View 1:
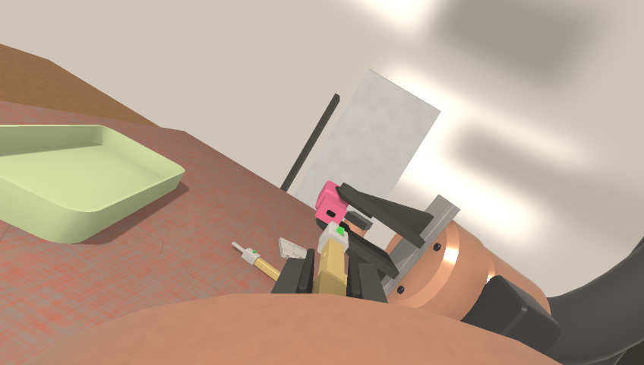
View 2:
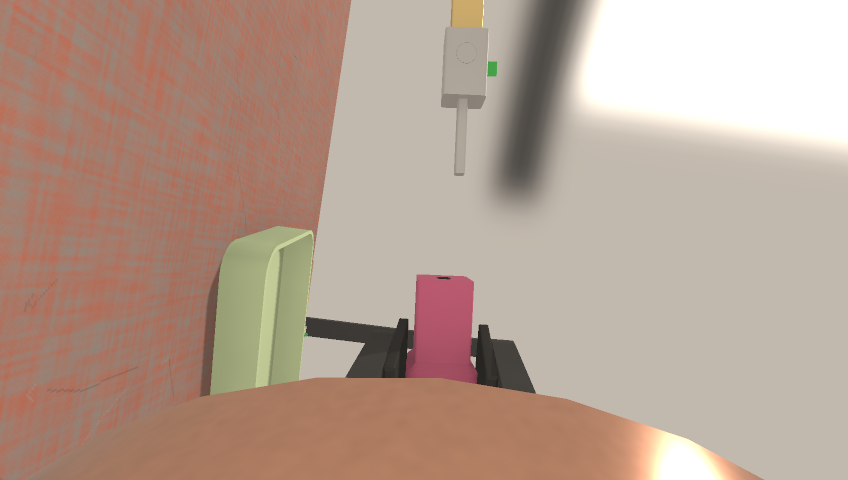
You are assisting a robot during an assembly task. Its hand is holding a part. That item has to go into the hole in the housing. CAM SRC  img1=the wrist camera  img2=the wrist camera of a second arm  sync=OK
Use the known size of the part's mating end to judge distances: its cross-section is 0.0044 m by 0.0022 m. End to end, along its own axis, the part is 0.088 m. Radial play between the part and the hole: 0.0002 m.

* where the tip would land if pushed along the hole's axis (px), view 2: (454, 279)
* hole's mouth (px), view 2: (443, 277)
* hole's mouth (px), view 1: (330, 213)
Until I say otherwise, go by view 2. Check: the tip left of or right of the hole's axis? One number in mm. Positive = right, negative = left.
2.3
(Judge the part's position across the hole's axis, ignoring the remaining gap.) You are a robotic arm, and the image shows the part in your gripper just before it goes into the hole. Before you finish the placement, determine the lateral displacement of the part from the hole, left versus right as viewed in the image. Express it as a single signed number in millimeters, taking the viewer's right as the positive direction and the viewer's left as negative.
+2.3 mm
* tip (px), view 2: (459, 174)
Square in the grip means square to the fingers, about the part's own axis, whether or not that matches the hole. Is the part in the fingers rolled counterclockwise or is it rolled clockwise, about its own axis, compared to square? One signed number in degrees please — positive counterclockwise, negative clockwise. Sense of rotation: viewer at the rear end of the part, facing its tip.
-29
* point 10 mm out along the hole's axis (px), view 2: (445, 231)
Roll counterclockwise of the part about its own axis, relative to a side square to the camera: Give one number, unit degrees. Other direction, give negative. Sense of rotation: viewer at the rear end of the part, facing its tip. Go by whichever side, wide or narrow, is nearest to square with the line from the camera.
4
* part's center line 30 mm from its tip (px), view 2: (465, 33)
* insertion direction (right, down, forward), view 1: [0.06, -0.18, 0.98]
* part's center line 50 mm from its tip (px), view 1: (331, 273)
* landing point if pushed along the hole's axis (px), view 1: (335, 211)
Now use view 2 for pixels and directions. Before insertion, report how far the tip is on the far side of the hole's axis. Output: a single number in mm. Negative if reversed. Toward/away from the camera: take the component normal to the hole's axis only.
-1.3
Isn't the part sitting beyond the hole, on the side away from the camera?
No
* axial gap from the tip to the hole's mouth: 22.3 mm
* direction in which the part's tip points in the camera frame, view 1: [0.06, -0.18, 0.98]
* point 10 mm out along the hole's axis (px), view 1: (330, 219)
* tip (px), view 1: (334, 224)
